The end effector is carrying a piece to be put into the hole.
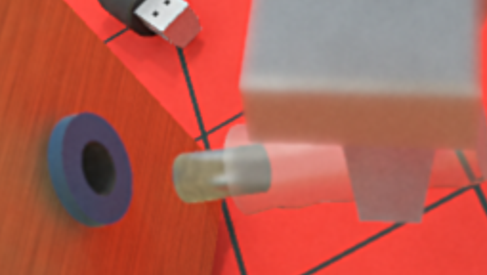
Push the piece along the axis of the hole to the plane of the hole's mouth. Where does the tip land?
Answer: (126, 191)

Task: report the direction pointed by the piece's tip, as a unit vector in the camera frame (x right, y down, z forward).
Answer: [-0.95, 0.10, 0.31]

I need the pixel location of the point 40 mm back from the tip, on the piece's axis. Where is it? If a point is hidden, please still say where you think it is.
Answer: (441, 142)

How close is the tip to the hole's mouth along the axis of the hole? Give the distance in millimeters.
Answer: 10.5 mm

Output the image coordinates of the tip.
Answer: (183, 178)

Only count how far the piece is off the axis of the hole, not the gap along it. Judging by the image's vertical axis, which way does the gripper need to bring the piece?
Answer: Up

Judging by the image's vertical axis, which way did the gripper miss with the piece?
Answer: Down

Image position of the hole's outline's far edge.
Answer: (114, 165)

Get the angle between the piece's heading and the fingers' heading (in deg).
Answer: 72.9°

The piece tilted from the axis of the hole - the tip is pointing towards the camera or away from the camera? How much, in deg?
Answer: Towards, 4.1°

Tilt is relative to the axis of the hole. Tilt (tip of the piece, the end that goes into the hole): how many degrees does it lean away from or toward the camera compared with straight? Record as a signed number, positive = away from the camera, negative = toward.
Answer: -4.1°

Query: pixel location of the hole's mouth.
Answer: (99, 168)

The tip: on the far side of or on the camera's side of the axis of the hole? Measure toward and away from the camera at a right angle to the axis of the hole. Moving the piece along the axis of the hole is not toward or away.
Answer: Far side

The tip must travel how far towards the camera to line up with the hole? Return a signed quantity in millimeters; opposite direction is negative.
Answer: 5.4

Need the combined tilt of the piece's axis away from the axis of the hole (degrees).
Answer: 5.7°
